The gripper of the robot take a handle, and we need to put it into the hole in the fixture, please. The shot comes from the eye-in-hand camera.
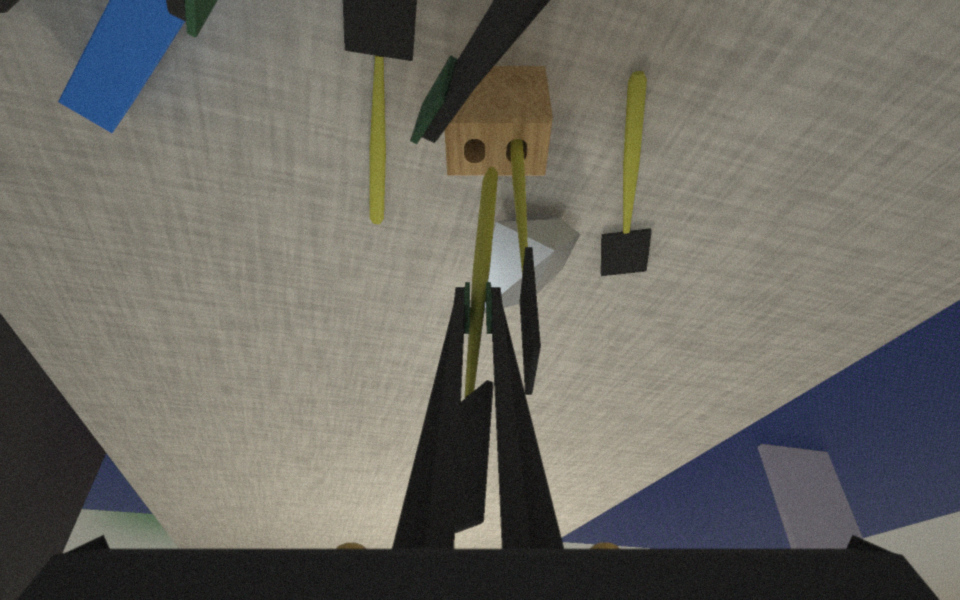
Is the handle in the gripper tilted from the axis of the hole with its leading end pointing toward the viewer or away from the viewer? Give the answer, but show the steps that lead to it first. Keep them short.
Leading end at [490, 171]
50 mm back along its center line: [482, 261]
If it were straight, that would be at [492, 258]
The difference has a component of 3.7 px away from the viewer
At about 1.77 px/mm, that's 3.7 / 1.77 = 2.1 mm
Its back end leans asin(2.1 / 50) = 2° that way, so its leading end points toward the viewer
So: toward

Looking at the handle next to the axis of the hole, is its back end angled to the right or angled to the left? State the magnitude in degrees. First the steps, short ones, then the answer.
Leading end at [490, 171]
50 mm back along its center line: [482, 261]
If it were straight, that would be at [492, 258]
The difference has a component of 10.8 px to the left
At about 2.67 px/mm, that's 10.8 / 2.67 = 4.0 mm
Its back end leans asin(4.0 / 50) = 5° that way, so its leading end points to the right
So: 5° left

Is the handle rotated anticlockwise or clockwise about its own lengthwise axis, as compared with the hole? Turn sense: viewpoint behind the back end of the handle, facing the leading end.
clockwise

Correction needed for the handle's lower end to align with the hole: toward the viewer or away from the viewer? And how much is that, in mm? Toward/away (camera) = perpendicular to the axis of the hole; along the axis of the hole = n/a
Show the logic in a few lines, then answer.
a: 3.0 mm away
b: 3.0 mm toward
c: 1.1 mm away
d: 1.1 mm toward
Leading end at [490, 171], hole at [474, 151]
Gap along the axis ≈ 9.8 mm
Pushed straight in, it lands at [490, 156]
Its miss has a component of 5.6 px away from the viewer
Scale that way ≈ 1.88 px/mm
Offset = 5.6 / 1.88 = 3.0 mm
So: b

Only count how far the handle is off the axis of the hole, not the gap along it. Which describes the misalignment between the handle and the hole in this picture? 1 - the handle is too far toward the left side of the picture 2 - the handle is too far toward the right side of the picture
2

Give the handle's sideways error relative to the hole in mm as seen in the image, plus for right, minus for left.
+6.9 mm

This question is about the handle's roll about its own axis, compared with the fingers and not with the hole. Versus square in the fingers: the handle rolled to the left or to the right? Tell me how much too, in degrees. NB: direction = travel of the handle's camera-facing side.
26° right
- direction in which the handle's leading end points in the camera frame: [0.08, -0.82, 0.57]
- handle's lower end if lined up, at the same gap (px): [474, 165]
